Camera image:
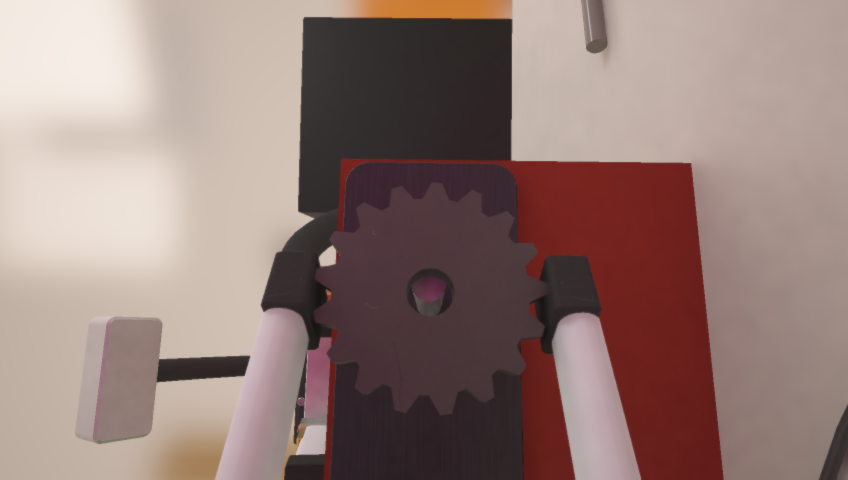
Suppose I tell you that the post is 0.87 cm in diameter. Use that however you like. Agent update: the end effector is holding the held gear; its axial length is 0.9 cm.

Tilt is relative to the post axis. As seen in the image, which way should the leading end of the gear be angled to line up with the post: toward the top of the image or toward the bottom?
top

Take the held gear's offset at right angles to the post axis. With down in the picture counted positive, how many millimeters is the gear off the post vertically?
4 mm

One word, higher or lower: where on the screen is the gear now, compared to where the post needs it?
lower

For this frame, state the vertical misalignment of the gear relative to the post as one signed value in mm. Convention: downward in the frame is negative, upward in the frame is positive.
-4 mm
